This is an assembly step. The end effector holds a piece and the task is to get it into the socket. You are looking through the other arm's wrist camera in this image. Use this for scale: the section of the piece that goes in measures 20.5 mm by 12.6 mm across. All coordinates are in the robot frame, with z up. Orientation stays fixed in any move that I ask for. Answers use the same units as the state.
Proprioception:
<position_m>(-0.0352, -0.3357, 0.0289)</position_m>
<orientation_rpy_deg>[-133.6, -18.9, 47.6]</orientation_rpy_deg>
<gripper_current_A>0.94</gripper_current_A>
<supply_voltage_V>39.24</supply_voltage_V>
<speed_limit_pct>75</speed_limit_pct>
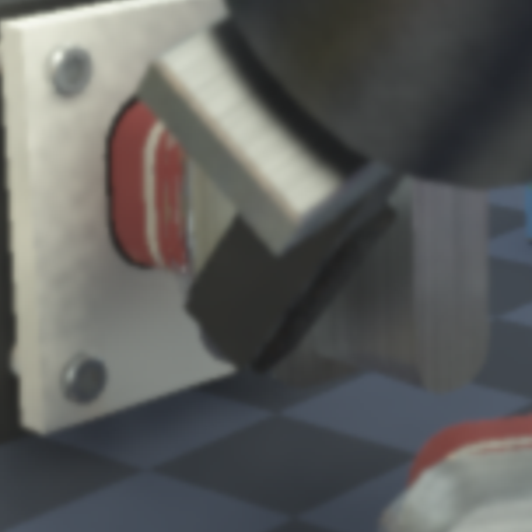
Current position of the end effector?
(-0.0352, -0.3357, 0.0289)
